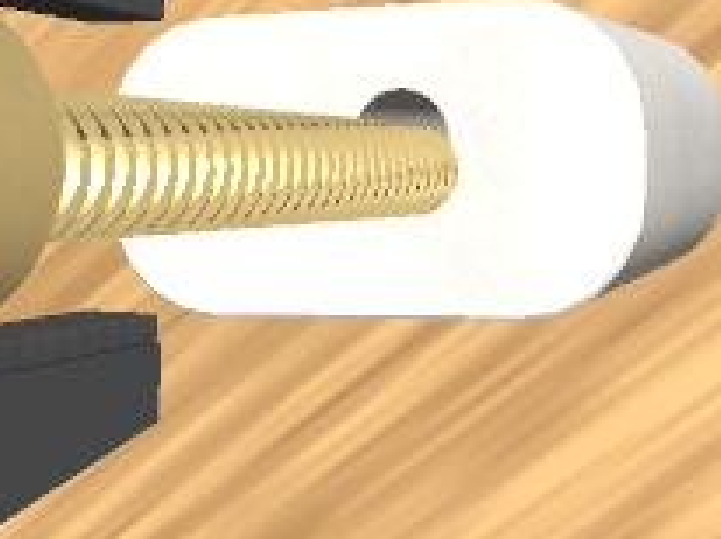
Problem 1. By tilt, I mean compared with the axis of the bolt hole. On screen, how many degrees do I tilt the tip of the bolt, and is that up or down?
2°, up
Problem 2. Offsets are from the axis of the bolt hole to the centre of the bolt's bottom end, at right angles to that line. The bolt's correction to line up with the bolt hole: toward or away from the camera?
Away
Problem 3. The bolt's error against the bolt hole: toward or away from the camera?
Toward
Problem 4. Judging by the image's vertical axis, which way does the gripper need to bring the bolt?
Up
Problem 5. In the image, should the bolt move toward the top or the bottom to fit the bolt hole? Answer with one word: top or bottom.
top
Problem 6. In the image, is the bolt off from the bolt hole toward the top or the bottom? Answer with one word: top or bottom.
bottom
